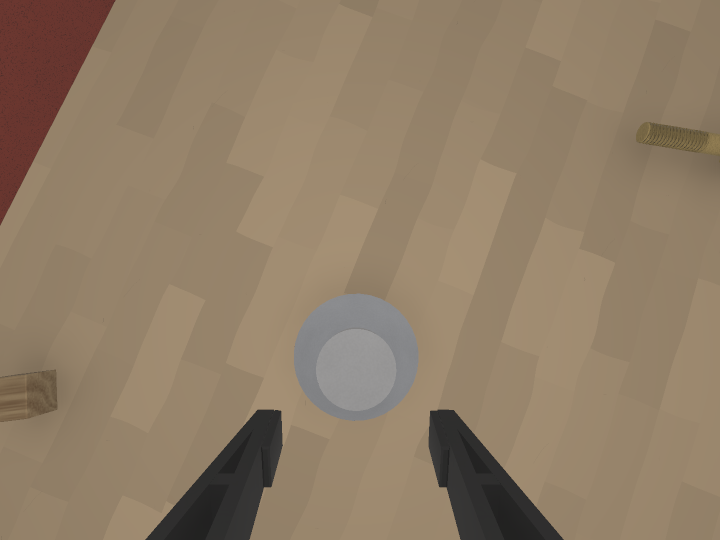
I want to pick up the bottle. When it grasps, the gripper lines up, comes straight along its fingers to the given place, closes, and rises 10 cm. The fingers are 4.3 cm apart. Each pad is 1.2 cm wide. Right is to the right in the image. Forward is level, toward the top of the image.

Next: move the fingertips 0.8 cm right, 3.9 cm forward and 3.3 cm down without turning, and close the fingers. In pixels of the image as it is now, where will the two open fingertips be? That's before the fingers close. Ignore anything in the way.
[319, 300] and [431, 301]

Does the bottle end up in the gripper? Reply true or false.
false
